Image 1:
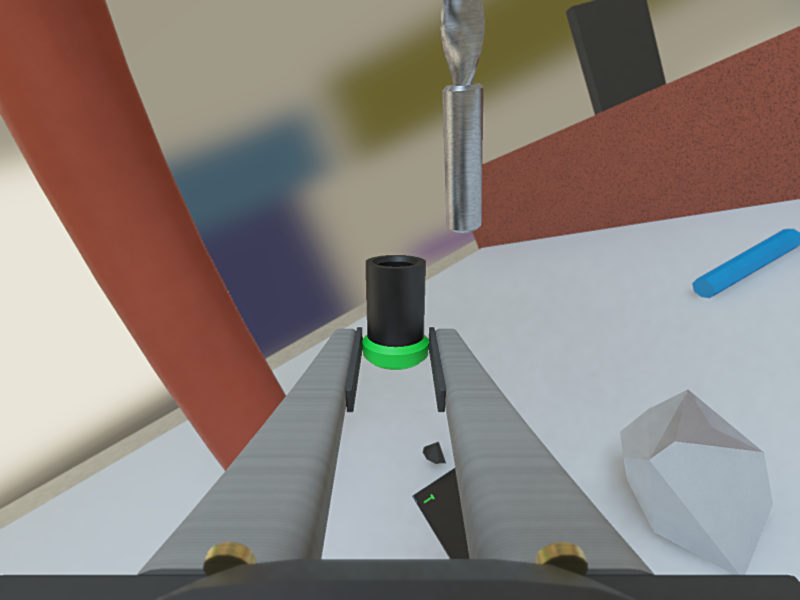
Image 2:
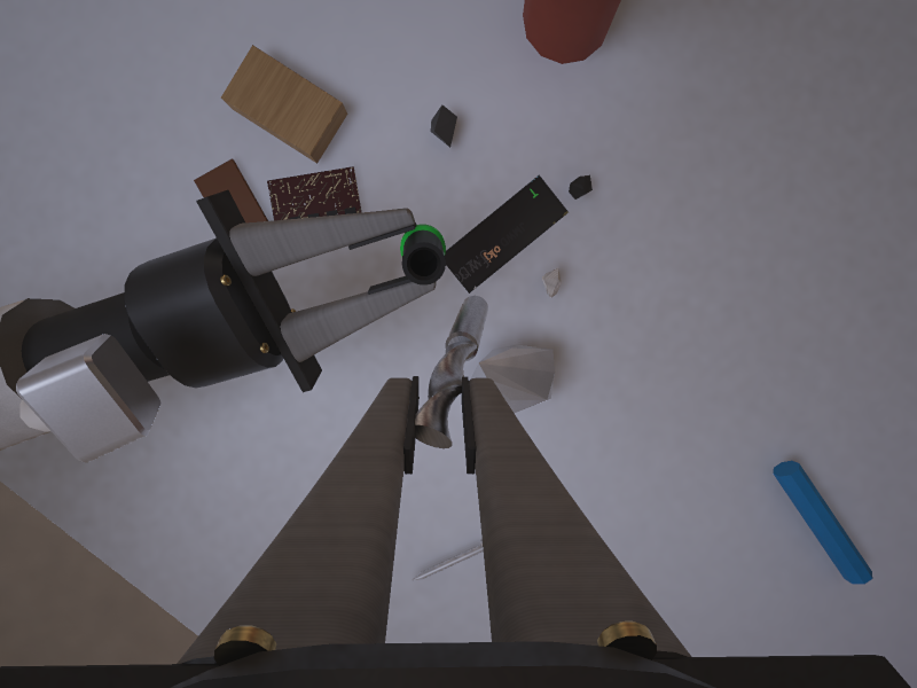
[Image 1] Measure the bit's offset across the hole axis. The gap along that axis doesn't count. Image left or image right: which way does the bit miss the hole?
Image right

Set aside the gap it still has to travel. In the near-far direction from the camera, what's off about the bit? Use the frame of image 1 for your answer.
It's too far from the camera.

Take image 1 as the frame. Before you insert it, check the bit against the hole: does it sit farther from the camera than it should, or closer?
Farther

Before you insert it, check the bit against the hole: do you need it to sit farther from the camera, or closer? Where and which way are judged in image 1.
Closer

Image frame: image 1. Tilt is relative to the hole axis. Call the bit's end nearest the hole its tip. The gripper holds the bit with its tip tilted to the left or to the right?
The tip is tilted to the right.

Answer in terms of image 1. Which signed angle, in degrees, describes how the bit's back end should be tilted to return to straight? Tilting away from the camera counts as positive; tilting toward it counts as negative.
+13°
